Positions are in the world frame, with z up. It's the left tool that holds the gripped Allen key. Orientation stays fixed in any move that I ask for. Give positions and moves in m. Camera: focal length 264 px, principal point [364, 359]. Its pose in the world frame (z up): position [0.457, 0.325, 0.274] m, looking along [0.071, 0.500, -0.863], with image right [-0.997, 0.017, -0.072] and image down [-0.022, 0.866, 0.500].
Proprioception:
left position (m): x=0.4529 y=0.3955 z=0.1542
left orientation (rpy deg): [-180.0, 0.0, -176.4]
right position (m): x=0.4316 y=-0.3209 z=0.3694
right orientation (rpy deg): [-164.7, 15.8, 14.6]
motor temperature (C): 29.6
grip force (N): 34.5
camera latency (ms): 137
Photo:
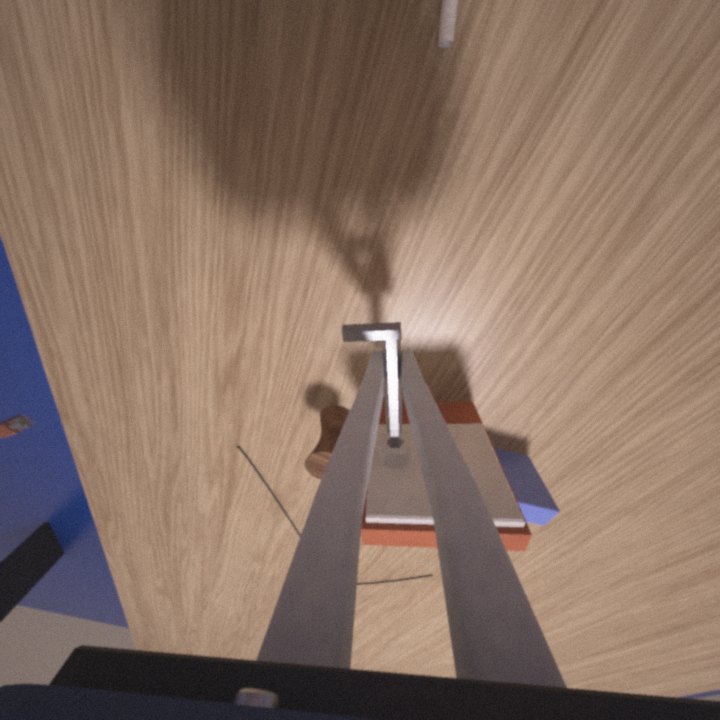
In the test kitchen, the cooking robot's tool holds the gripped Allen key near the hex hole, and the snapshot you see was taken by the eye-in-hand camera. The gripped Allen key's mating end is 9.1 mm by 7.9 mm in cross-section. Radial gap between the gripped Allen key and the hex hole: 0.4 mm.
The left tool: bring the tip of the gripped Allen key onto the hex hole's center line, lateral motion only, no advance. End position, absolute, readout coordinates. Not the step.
x=0.4530 y=0.3955 z=0.1539
